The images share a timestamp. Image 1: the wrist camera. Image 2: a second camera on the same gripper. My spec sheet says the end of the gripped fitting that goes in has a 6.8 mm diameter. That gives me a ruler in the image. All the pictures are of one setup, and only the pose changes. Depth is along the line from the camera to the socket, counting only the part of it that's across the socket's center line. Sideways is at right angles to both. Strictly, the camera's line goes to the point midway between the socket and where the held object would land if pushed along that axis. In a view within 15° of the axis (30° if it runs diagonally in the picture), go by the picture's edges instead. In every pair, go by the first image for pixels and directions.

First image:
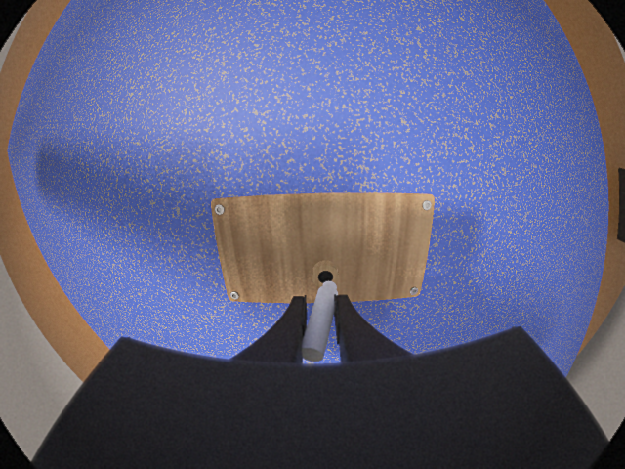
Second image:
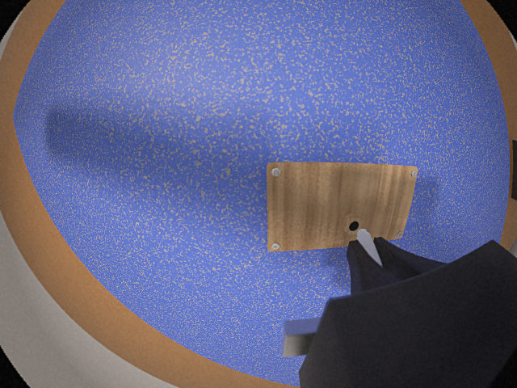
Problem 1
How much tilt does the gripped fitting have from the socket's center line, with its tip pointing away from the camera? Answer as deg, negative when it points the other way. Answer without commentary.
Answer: -5.3
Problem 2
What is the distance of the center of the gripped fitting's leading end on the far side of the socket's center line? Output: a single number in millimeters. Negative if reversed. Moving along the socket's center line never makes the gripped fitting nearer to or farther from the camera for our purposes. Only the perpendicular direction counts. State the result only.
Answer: 0.2
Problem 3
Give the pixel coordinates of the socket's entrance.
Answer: (325,277)
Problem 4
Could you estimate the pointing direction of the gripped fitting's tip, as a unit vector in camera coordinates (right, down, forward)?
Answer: [0.22, -0.42, 0.88]

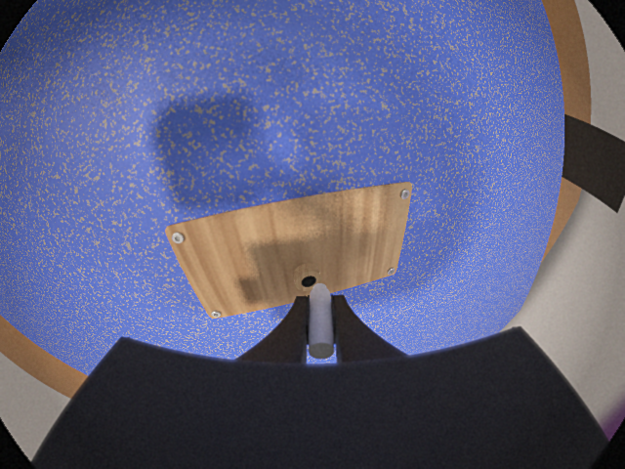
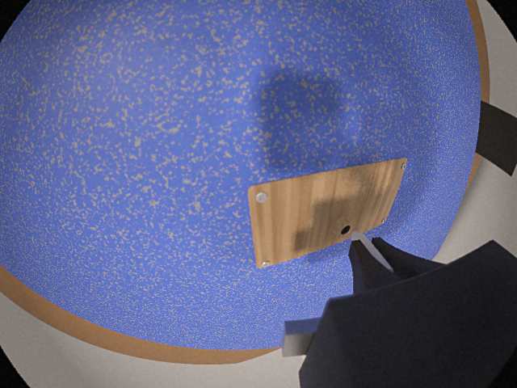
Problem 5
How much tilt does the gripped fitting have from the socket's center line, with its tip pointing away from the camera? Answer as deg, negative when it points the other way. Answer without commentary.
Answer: 18.5
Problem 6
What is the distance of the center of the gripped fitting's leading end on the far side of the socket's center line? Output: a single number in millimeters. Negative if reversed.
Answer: 1.5
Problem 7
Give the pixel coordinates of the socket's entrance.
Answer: (308,281)
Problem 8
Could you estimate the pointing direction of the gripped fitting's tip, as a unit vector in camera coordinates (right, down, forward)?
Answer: [0.02, -0.32, 0.95]

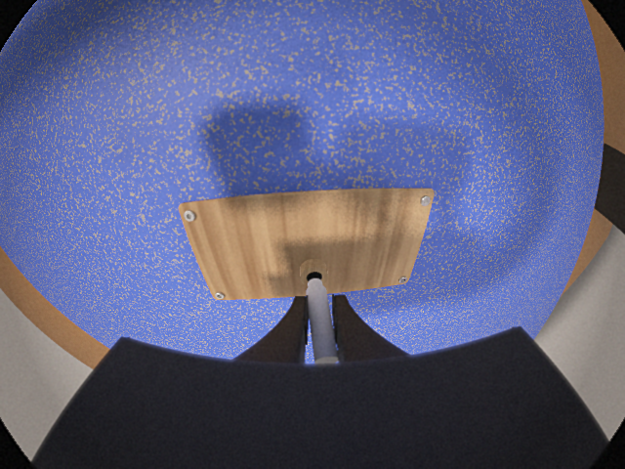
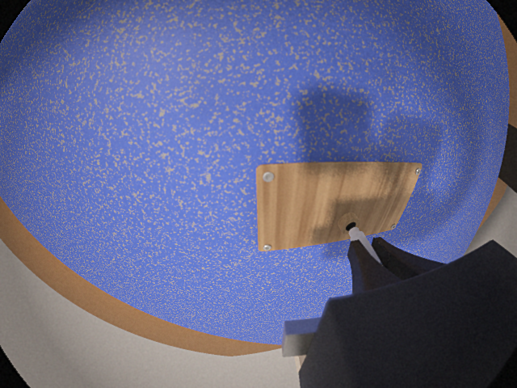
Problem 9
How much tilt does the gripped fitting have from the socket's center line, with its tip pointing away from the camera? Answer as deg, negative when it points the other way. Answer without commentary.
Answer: -0.3
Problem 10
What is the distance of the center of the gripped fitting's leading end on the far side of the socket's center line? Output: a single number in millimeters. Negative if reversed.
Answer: 0.1
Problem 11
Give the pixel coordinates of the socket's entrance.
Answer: (314,277)
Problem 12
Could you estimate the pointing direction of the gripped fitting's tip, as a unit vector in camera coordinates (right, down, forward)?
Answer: [-0.10, -0.56, 0.82]

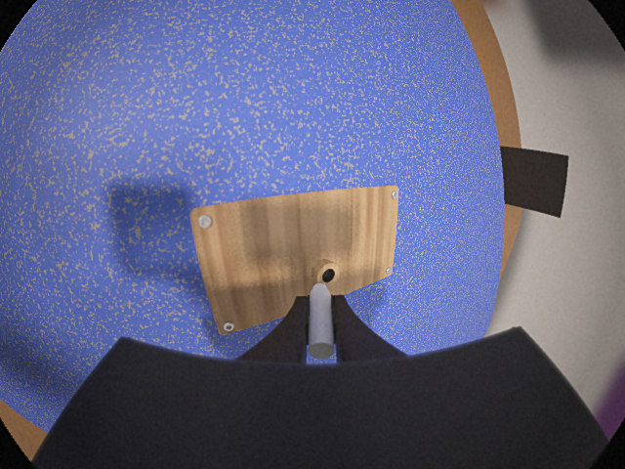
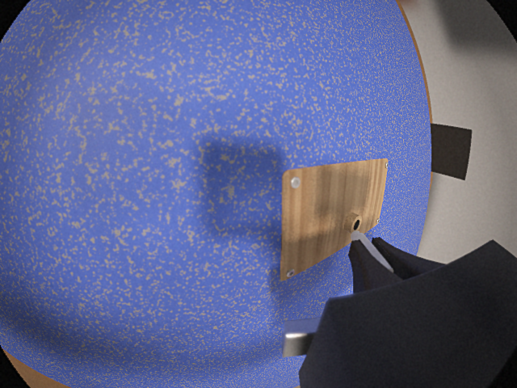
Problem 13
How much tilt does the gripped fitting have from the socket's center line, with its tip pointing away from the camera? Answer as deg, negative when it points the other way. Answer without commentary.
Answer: 21.5
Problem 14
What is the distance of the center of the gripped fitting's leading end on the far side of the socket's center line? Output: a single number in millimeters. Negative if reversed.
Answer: -3.1
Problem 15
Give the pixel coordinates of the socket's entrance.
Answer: (328,275)
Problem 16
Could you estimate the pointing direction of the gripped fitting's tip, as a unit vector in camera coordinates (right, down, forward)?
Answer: [0.02, -0.32, 0.95]
